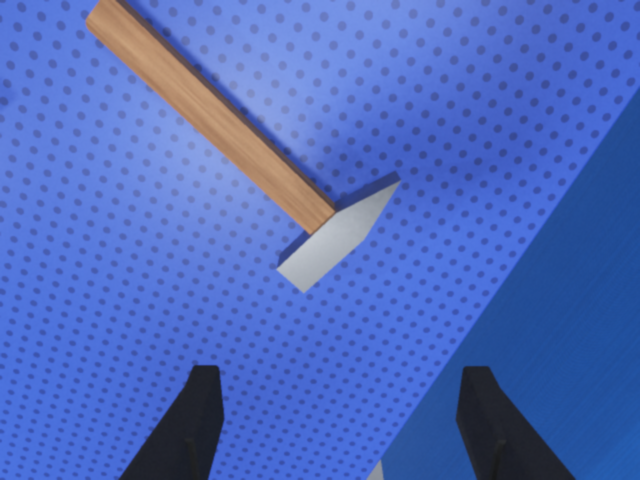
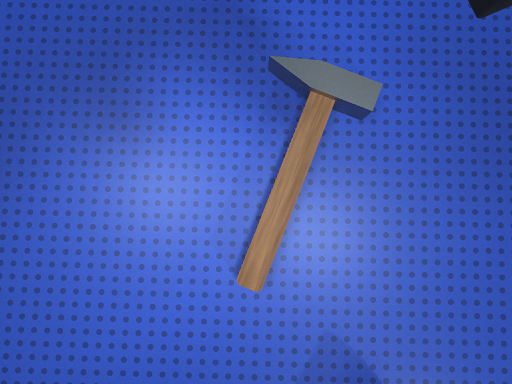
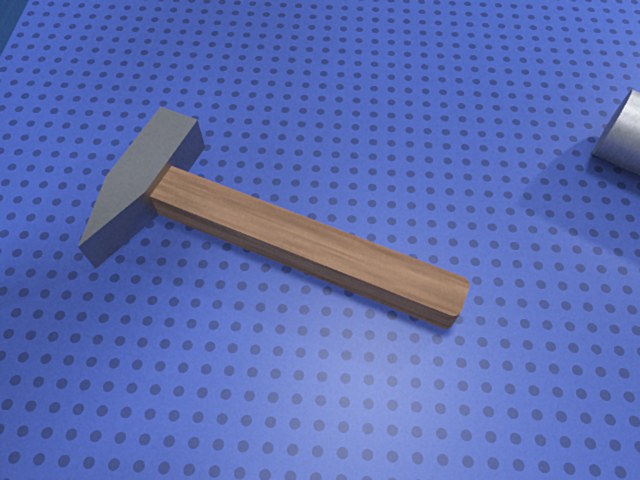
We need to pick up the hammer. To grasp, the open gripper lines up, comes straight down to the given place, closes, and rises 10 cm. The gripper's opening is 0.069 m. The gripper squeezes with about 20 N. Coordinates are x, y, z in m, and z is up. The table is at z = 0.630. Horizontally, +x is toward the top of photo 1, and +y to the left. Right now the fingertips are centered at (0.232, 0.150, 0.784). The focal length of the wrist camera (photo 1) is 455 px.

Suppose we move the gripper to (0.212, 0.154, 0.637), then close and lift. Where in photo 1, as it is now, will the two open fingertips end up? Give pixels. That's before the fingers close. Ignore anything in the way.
(268, 251) and (382, 251)

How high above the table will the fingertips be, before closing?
0.007 m

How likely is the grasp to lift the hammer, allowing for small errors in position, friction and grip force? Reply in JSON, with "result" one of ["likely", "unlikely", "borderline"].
{"result": "likely"}
